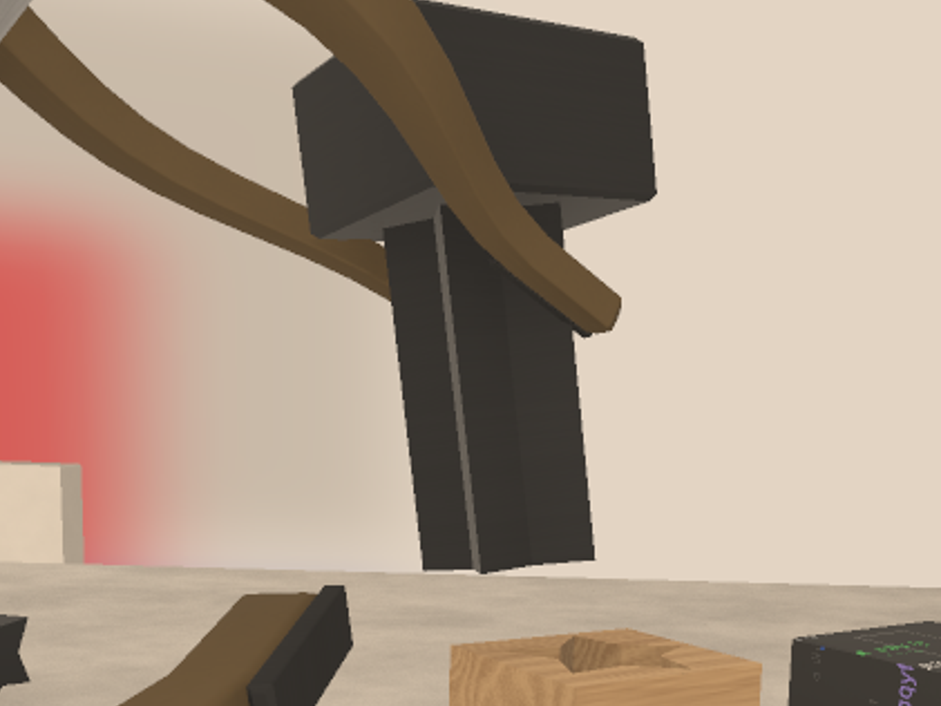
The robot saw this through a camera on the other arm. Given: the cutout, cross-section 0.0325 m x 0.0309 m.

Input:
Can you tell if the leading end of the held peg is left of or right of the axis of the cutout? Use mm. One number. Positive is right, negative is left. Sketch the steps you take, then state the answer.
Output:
Tip at (518, 562), cutout at (604, 654)
Gap along the axis ≈ 13.8 mm
Pushed straight in, it lands at (516, 640)
Its miss has a component of 88.9 px left
Scale that way ≈ 5.83 px/mm
Offset = 88.9 / 5.83 = 15.2 mm
Final answer: -15.2
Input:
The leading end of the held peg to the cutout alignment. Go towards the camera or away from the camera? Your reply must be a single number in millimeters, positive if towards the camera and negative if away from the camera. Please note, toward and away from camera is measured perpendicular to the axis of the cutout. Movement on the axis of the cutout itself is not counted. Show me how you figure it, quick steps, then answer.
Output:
Tip at (518, 562), cutout at (604, 654)
Gap along the axis ≈ 13.8 mm
Pushed straight in, it lands at (516, 640)
Its miss has a component of 11.5 px away from the camera
Scale that way ≈ 1.1 px/mm
Offset = 11.5 / 1.1 = 10.5 mm
Final answer: 10.5
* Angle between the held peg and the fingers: 56°
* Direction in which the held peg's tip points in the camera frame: [0.09, 0.99, 0.14]
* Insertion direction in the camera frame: [-0.04, 0.99, 0.15]
